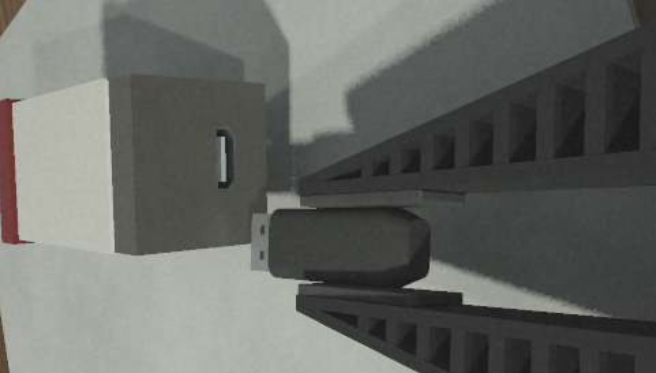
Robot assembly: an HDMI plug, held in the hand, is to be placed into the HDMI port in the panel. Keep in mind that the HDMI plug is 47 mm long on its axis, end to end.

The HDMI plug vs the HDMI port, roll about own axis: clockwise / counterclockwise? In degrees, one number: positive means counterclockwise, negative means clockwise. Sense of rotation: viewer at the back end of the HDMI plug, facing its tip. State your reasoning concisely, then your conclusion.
Across its tip, its midline runs from (256, 270) to (258, 214)
Matched to the HDMI port, that would run from (258, 269) to (256, 214)
So it's rolled about 6° clockwise
Final answer: -6
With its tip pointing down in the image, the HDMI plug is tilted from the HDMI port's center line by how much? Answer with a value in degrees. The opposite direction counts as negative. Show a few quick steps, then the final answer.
Tip at (257, 242)
30 mm back along its center line: (351, 246)
If it were straight, that would be at (348, 251)
The difference has a component of 4.8 px up in the image
At about 4.61 px/mm, that's 4.8 / 4.61 = 1.0 mm
Its back end leans asin(1.0 / 30) = 2° that way, so its tip points down in the image
Final answer: 2
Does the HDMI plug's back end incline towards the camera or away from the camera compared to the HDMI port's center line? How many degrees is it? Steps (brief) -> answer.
Tip at (257, 242)
30 mm back along its center line: (351, 246)
If it were straight, that would be at (348, 251)
The difference has a component of 2.3 px away from the camera
At about 3.13 px/mm, that's 2.3 / 3.13 = 0.7 mm
Its back end leans asin(0.7 / 30) = 1° that way, so its tip points towards the camera
Final answer: away, 1°
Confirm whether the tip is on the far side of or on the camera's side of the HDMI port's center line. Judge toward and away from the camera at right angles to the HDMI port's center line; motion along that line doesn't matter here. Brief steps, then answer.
Tip at (257, 242), HDMI port at (225, 159)
Gap along the axis ≈ 4.6 mm
Pushed straight in, it lands at (245, 241)
Its miss has a component of 22.4 px away from the camera
Scale that way ≈ 3.06 px/mm
Offset = 22.4 / 3.06 = 7.3 mm
Final answer: far side
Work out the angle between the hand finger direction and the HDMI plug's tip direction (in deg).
3°
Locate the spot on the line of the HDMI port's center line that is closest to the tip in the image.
(236, 158)
